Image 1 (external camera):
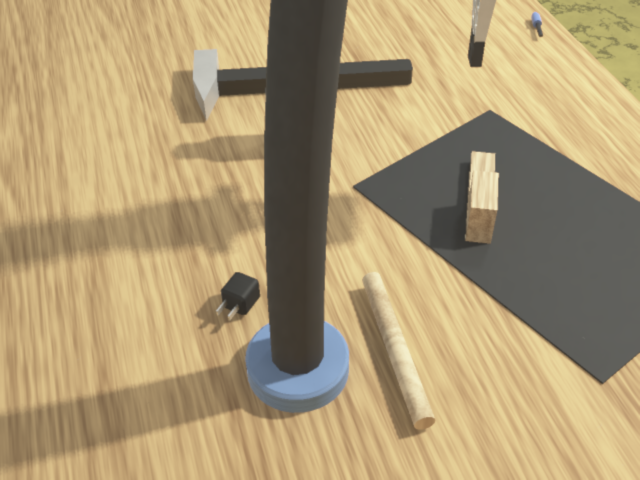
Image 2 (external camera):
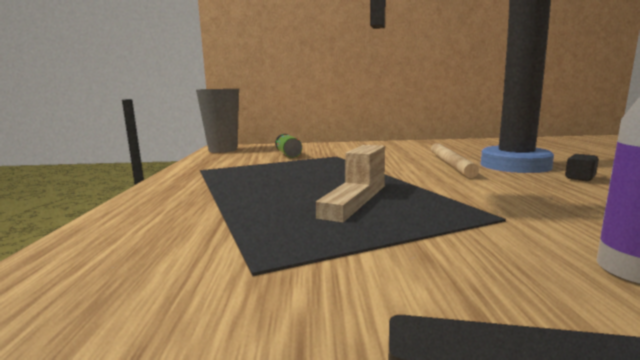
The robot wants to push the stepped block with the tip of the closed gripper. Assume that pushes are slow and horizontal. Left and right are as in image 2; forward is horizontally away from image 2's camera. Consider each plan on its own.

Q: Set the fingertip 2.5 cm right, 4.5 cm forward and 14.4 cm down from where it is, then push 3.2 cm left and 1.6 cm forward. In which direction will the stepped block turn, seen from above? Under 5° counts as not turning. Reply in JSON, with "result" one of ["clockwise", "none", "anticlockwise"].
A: {"result": "anticlockwise"}

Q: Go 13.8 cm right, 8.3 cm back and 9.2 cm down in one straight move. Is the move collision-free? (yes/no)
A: yes

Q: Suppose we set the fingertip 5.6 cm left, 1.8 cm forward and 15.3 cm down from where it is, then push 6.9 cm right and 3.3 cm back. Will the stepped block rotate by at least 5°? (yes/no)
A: yes

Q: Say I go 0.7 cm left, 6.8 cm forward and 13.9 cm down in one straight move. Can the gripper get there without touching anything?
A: No

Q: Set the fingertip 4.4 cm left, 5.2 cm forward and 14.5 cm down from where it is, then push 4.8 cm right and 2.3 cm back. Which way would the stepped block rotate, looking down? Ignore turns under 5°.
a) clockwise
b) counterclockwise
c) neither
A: b

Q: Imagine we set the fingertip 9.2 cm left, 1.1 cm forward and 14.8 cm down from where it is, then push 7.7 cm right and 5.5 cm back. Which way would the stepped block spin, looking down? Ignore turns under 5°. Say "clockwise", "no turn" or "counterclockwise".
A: counterclockwise

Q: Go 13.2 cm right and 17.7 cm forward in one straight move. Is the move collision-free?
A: Yes

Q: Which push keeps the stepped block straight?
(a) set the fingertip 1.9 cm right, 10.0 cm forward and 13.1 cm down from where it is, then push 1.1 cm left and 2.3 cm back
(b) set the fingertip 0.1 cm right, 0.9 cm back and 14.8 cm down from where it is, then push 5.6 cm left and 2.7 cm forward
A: (a)

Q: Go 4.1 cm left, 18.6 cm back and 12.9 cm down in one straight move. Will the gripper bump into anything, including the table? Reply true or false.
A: false
